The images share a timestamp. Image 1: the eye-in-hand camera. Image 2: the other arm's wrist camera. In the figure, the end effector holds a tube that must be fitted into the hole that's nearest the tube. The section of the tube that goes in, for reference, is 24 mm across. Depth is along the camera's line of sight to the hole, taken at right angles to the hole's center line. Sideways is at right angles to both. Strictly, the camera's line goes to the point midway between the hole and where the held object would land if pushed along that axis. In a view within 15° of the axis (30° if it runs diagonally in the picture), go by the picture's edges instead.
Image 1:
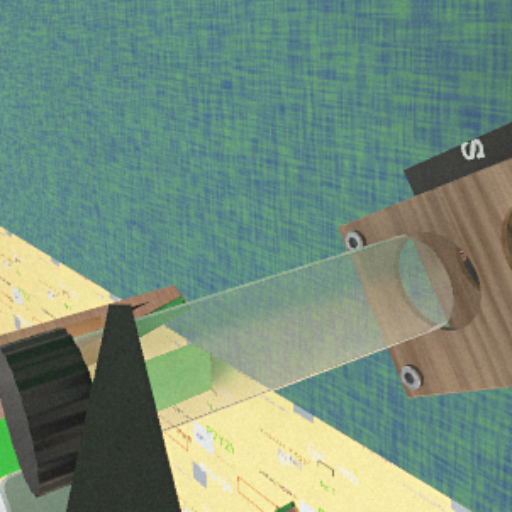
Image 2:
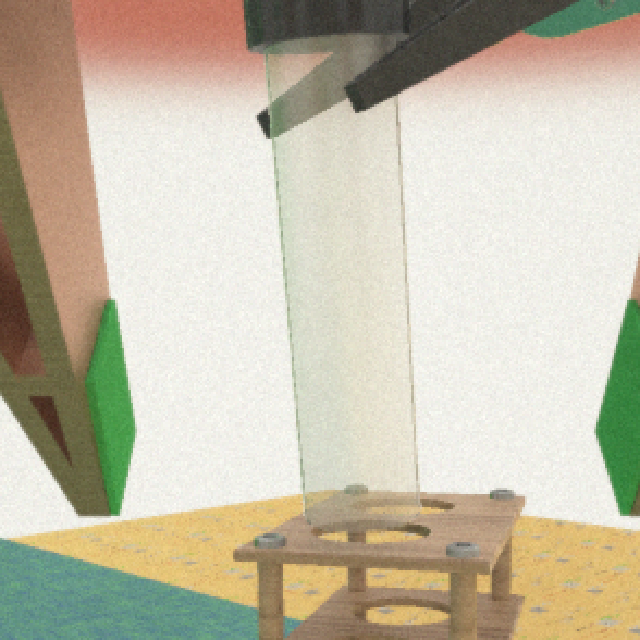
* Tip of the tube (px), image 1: [419, 280]
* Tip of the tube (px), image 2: [362, 516]
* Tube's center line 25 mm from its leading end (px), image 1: [337, 309]
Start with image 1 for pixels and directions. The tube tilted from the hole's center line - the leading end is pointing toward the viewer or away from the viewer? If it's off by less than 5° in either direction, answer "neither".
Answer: Toward
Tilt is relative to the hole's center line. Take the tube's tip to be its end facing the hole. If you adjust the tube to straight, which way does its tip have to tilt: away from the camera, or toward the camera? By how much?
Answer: Away from the camera, 10 degrees
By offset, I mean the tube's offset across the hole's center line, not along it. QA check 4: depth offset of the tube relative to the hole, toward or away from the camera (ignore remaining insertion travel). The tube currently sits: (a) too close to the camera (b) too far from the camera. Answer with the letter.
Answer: b
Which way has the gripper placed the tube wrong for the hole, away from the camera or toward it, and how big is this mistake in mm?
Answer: Away from the camera, 1.6 mm.
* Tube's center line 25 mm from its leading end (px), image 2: [354, 398]
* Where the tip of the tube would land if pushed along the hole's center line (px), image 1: [427, 277]
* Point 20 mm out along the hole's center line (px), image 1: [381, 302]
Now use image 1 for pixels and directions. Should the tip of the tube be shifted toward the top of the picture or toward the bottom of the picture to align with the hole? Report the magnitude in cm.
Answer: 0.14 cm down
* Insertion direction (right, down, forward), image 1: [0.85, -0.16, 0.51]
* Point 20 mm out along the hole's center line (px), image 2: [370, 435]
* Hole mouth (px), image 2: [370, 530]
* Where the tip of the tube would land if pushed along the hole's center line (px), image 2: [362, 532]
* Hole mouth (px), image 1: [435, 281]
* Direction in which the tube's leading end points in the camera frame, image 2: [0.08, 0.96, 0.27]
